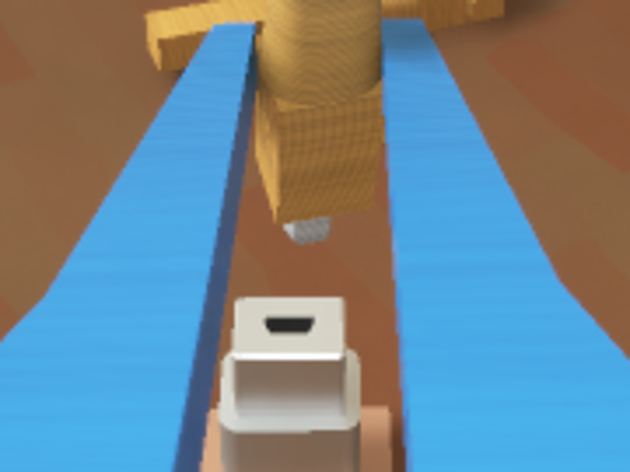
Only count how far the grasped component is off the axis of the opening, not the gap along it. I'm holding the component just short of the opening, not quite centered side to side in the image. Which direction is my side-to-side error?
Rightward.

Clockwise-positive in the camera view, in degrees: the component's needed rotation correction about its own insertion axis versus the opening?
15.0°

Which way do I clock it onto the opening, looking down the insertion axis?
Clockwise

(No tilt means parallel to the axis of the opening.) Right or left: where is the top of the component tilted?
right

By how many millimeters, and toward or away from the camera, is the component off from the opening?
7.8 mm toward the camera.

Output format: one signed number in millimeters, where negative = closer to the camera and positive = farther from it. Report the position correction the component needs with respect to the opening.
7.8

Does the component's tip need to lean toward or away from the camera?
It needs to lean toward the camera.

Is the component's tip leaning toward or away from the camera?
It's leaning away from the camera.
